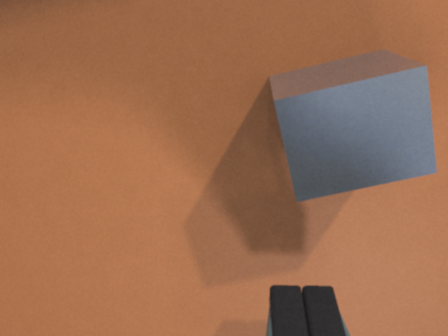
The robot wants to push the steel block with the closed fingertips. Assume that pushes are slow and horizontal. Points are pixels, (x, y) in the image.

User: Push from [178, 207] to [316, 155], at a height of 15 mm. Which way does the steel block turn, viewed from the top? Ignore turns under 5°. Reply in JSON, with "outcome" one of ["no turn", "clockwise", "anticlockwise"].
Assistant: {"outcome": "anticlockwise"}
